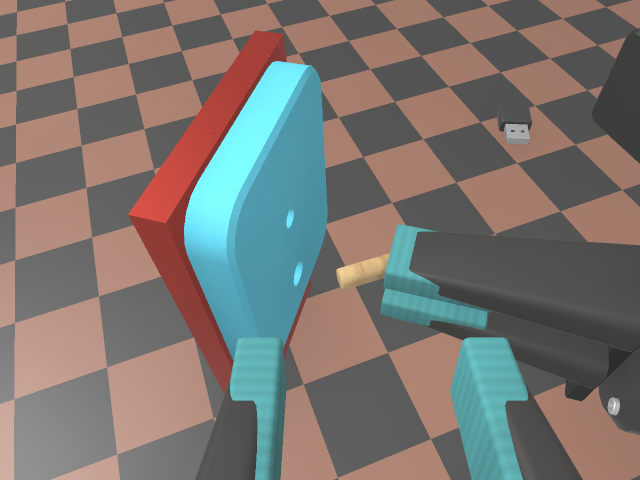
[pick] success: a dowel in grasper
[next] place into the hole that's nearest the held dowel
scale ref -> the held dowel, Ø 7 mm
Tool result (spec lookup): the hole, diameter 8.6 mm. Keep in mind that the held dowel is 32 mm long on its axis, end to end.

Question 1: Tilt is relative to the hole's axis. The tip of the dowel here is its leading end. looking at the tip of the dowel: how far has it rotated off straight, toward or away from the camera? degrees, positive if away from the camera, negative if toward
-20°

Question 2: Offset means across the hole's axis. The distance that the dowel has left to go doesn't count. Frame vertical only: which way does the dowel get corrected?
Toward the bottom

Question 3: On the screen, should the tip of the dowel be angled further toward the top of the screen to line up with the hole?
Yes

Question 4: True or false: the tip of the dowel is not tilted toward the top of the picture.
True

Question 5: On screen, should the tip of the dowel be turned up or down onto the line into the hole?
up

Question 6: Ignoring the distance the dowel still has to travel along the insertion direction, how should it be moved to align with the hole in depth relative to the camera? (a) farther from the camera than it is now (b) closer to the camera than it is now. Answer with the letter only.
b

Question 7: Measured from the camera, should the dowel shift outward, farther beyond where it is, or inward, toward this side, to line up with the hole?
Inward

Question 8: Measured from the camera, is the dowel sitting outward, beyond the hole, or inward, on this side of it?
Outward
